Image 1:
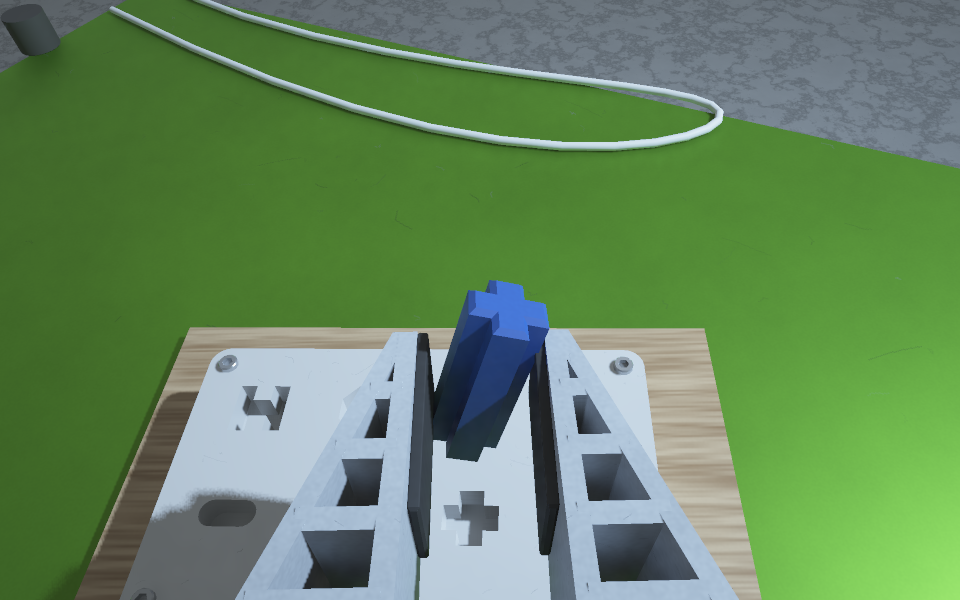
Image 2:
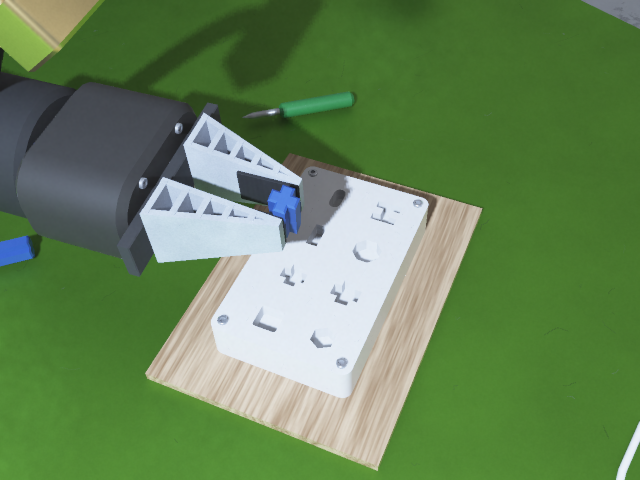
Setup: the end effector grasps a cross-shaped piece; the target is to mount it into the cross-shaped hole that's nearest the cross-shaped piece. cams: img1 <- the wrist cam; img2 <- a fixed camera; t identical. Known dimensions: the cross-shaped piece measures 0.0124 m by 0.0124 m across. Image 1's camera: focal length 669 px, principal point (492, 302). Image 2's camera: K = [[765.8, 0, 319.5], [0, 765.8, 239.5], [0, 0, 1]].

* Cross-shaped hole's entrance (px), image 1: (470, 517)
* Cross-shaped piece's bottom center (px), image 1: (460, 434)
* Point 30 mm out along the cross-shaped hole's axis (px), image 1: (459, 453)
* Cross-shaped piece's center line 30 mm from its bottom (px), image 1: (507, 311)
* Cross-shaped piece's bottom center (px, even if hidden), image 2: (286, 224)
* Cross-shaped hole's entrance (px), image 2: (293, 275)
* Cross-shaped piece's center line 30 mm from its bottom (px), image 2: (283, 199)
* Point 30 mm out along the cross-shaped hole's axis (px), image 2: (290, 236)
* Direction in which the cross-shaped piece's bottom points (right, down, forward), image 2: [-0.01, 0.33, 0.94]
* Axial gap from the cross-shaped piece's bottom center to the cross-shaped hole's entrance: 39 mm
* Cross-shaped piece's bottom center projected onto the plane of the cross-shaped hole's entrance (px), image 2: (291, 276)
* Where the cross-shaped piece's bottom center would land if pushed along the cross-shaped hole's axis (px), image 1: (474, 521)
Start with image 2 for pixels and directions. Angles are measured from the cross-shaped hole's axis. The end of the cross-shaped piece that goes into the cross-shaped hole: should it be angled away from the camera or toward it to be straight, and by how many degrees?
Toward the camera, 20°
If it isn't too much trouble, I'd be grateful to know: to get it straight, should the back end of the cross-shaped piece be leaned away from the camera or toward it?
Away
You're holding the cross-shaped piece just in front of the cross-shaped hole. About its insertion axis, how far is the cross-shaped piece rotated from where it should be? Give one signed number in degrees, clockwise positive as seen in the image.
-4°
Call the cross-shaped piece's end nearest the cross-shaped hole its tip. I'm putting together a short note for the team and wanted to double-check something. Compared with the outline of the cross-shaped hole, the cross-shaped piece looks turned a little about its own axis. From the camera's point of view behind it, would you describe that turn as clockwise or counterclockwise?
Counterclockwise
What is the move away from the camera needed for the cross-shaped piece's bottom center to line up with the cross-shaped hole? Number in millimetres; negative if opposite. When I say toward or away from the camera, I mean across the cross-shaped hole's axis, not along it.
1
